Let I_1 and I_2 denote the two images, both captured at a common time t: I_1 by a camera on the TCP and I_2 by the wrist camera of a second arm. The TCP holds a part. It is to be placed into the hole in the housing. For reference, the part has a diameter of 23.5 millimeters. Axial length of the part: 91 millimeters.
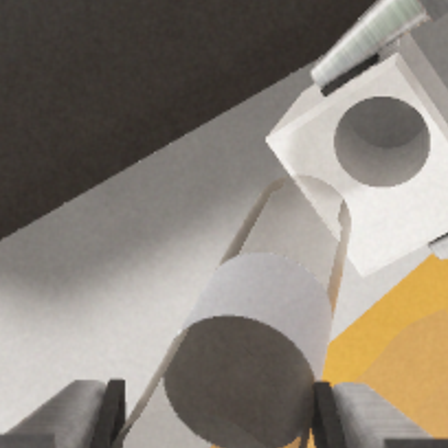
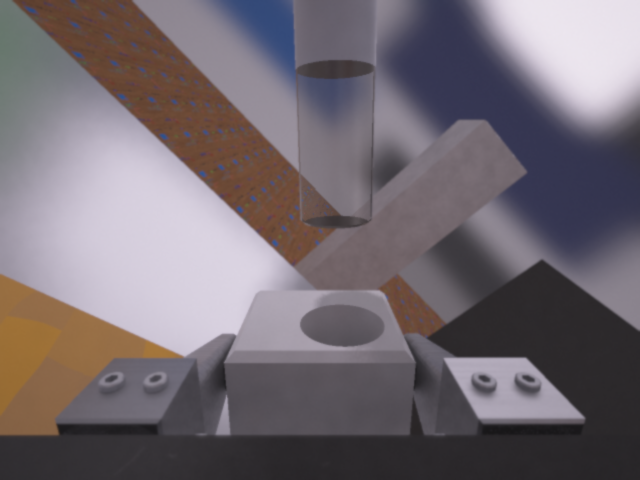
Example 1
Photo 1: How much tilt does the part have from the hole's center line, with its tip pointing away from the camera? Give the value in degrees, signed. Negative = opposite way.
-1

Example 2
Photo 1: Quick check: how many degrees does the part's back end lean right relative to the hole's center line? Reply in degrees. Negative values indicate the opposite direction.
1

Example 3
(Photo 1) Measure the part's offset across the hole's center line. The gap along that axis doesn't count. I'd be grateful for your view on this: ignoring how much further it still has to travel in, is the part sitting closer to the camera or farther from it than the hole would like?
farther

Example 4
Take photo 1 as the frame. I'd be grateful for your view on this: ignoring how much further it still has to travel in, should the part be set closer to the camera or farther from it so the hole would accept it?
closer
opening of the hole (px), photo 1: (381, 142)
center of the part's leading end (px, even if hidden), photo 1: (301, 220)
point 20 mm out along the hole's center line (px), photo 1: (377, 164)
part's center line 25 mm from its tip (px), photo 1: (284, 265)
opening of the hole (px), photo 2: (342, 323)
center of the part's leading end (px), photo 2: (336, 221)
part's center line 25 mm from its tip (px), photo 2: (335, 142)
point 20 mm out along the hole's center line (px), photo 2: (343, 257)
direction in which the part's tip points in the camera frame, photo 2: [0.02, 0.97, 0.25]
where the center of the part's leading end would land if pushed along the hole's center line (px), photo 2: (335, 293)
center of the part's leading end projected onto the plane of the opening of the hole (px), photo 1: (315, 187)

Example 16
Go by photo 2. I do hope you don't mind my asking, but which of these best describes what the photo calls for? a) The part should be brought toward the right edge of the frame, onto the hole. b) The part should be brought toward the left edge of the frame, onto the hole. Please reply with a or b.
a

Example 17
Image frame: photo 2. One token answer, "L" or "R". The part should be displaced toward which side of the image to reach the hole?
R
